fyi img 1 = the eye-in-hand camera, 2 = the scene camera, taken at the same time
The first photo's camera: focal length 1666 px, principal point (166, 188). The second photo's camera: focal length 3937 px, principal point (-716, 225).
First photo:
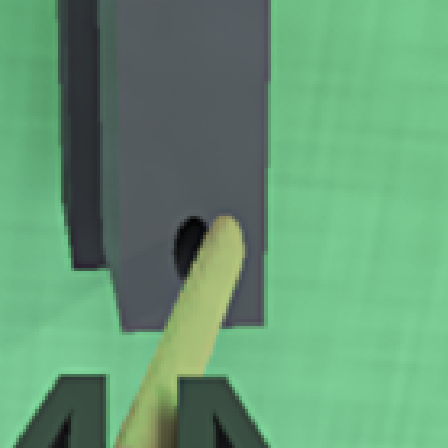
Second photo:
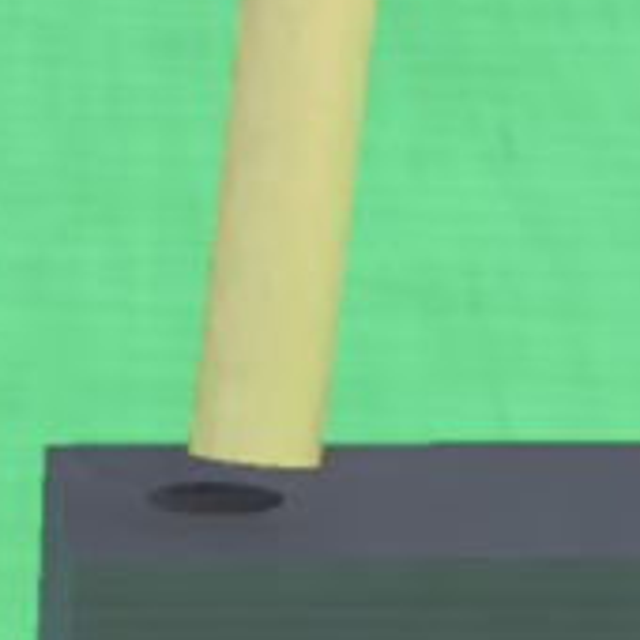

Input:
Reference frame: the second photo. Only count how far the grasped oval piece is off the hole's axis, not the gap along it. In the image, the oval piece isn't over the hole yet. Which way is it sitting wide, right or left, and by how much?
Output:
Right, 3 mm
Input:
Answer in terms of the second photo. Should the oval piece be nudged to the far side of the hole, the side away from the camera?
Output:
Yes
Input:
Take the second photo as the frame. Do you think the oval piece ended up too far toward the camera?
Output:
Yes
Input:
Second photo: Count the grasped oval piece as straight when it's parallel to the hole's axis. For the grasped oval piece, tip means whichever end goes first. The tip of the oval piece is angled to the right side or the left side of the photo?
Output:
It is angled to the left side.
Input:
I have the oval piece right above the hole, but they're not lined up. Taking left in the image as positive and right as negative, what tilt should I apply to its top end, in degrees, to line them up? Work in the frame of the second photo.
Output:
3°
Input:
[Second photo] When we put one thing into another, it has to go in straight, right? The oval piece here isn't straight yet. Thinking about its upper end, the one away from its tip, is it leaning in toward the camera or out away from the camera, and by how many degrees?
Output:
Out away from the camera, 15 degrees.
